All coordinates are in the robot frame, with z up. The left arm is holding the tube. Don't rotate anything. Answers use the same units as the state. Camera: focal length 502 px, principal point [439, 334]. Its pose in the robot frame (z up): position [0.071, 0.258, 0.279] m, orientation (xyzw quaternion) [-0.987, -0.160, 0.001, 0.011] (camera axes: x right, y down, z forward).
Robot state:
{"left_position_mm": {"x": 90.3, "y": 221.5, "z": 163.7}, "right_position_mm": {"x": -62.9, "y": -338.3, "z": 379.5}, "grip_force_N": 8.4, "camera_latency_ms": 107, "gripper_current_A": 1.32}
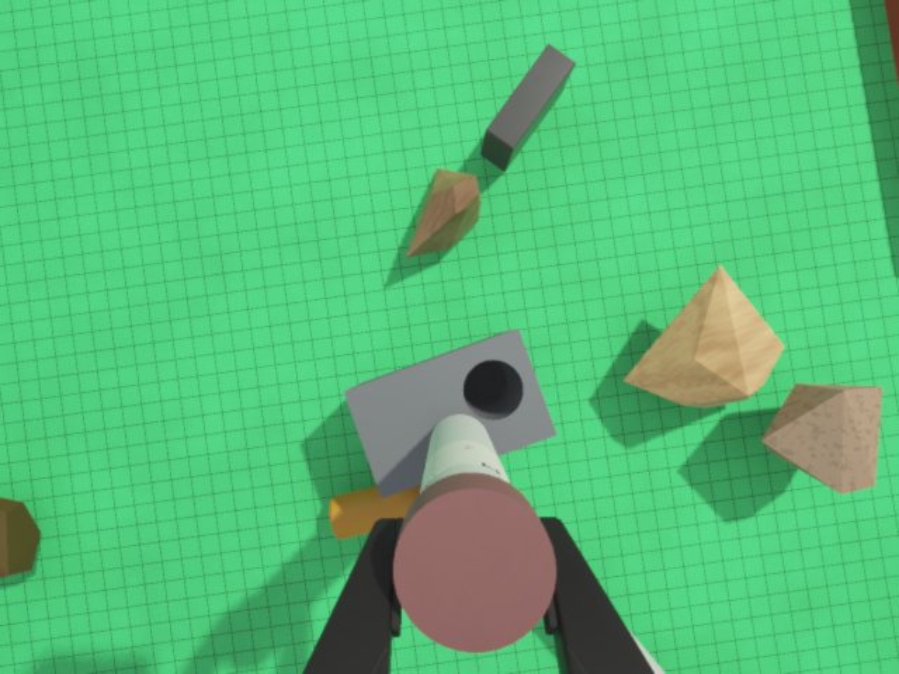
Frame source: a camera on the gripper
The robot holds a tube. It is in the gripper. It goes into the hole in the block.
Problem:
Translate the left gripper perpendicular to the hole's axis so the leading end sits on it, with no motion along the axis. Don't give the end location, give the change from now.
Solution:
{"x": 6.7, "y": 26.6, "z": 0.0}
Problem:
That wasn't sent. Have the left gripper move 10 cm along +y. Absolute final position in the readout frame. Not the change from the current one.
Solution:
{"x": 90.3, "y": 321.5, "z": 163.7}
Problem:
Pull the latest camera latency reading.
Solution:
107 ms
